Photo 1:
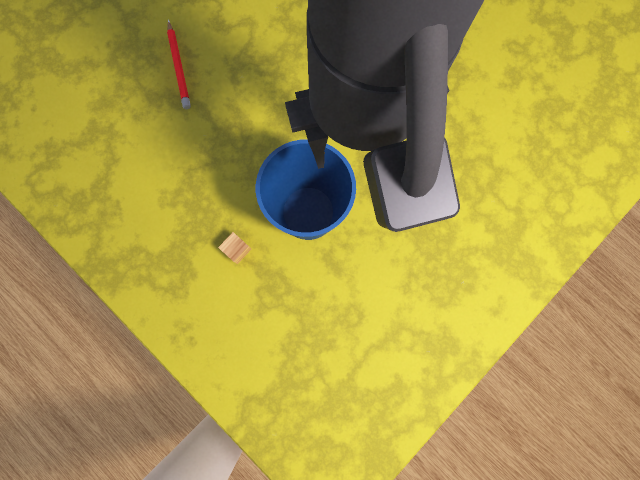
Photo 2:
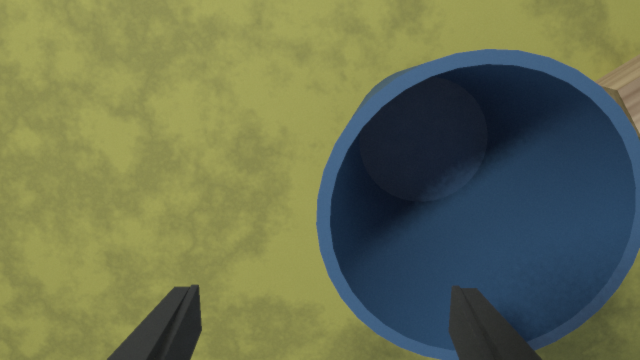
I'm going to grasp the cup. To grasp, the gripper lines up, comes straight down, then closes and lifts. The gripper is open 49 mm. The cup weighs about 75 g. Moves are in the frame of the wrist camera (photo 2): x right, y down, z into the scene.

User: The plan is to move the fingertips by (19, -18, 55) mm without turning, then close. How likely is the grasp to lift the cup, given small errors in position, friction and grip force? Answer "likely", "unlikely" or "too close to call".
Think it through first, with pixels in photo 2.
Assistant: Open fingertips: (305, 203) and (474, 204)
Their height above the table: 74 mm
Way in: clear.
The fingers overlap it by 21 mm from their tips.
Width at the pads: 4 mm
Once gripped, the pads press on it head-on.
Weight: about 75 g
Center of mass: (442, 166), 39 mm horizontally from the middle of where it's gripped
The pads can hold that.
Answer: likely

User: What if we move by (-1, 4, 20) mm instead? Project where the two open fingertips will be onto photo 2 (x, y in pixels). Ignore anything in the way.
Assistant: (215, 303) and (426, 304)

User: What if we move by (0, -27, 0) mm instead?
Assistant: (200, 171) and (449, 172)
